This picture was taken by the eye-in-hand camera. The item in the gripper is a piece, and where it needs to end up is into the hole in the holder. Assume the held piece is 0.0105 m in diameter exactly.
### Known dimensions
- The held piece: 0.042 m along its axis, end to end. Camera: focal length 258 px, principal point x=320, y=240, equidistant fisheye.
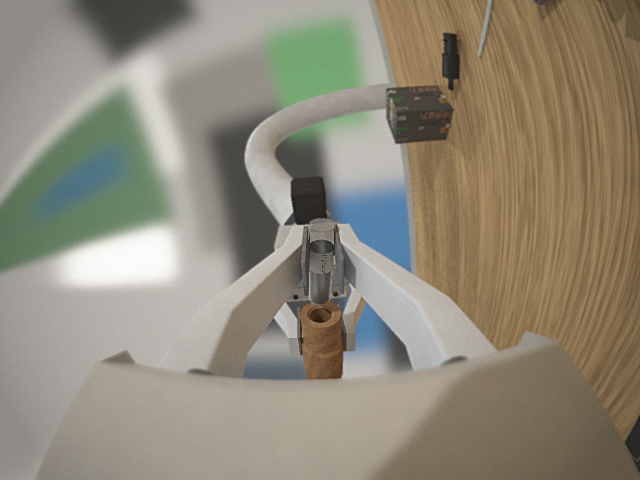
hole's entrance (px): x=320, y=313
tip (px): x=319, y=299
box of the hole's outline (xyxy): [309, 306, 331, 321]
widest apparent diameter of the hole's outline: 22 px
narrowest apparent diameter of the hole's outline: 15 px
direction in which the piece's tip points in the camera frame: [-0.03, 0.85, 0.53]
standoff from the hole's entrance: 6 mm
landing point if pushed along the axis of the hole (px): x=320, y=309
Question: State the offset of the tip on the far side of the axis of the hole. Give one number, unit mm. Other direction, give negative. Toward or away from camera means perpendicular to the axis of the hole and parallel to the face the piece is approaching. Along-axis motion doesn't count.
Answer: 3
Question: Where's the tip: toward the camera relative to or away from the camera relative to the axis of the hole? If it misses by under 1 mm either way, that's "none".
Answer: away
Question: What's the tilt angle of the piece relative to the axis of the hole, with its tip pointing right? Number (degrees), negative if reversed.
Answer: -3.9
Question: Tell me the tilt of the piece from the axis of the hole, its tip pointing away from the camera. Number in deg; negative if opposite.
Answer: 6.2
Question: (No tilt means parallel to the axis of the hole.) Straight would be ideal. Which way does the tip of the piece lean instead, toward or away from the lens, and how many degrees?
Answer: Away from the lens, 6.2°
